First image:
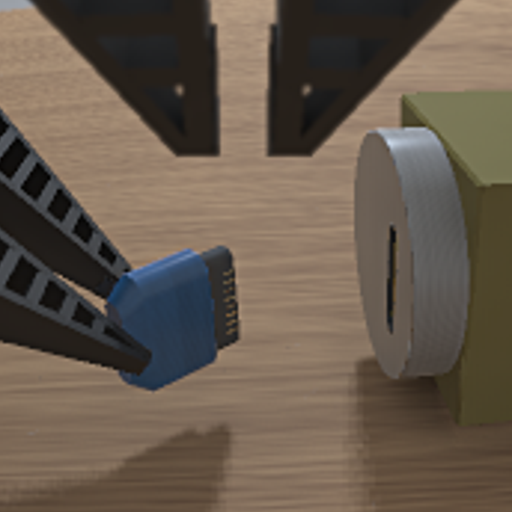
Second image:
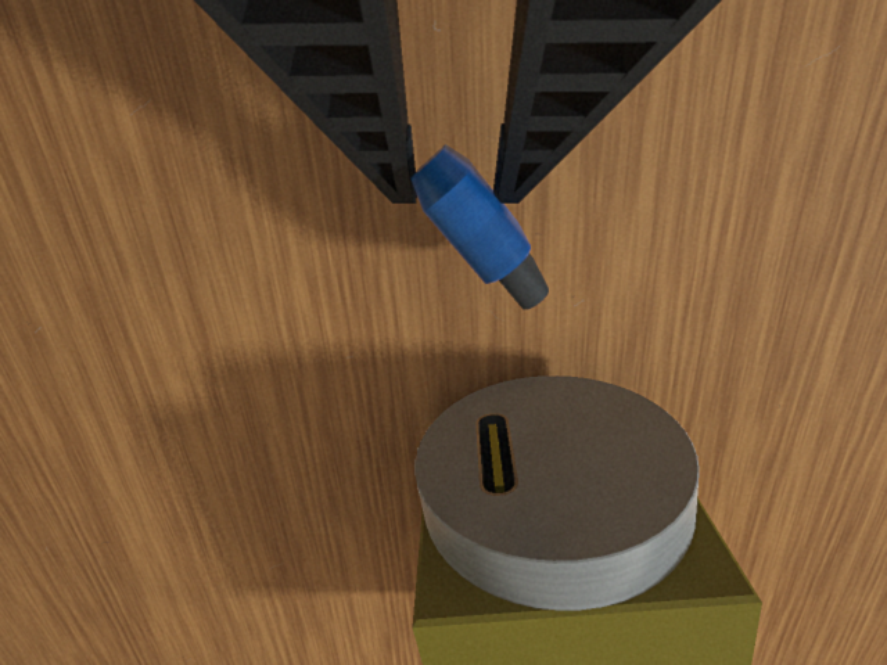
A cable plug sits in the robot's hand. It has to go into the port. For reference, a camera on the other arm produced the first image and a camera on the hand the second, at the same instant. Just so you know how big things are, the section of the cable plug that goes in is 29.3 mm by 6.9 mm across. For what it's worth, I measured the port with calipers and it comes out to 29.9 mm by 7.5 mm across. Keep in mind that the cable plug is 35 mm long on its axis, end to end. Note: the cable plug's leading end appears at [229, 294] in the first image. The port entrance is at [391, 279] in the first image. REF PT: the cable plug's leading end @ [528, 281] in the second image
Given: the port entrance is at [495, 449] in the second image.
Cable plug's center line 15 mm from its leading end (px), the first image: [183, 314]
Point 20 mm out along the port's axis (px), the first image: [314, 285]
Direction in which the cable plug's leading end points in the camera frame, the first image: [0.81, -0.40, 0.44]
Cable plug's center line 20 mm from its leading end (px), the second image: [474, 214]
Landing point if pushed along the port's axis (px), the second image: [541, 425]
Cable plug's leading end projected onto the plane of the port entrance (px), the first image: [379, 281]
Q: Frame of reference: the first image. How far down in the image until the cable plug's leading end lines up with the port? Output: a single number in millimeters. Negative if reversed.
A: -0.2
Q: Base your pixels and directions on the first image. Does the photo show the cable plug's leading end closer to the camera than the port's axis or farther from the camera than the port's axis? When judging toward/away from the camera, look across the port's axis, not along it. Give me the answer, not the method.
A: Farther
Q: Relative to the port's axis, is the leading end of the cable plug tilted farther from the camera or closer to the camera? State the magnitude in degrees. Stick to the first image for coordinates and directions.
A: 27° farther
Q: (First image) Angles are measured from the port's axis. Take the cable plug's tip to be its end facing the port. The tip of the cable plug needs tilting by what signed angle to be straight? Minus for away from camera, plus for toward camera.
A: +27°
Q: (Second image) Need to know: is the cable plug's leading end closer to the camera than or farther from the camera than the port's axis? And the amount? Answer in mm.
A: 8.2 mm farther
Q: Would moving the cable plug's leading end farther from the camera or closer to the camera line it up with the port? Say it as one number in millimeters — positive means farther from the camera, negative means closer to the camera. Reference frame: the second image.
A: -8.2
